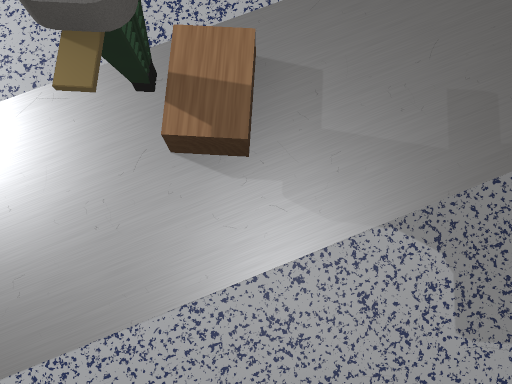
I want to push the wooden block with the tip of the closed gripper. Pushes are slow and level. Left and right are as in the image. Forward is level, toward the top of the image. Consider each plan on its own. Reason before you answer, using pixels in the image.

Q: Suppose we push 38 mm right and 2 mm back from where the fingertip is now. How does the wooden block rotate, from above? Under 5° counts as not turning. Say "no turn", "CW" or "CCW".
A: Center of mass: (212, 92)
Path: (146, 81) to (195, 84)
Looking along the push, its line passes 1 mm right of the center of mass.
That leaves almost no lever to turn it.
Answer: no turn

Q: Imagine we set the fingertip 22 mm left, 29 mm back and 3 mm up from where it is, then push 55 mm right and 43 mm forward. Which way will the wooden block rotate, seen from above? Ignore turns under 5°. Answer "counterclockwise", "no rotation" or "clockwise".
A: Center of mass: (212, 92)
Path: (113, 115) to (188, 62)
Looking along the push, its line passes 23 mm left of the center of mass.
Pushing on the left turns it clockwise.
Answer: clockwise
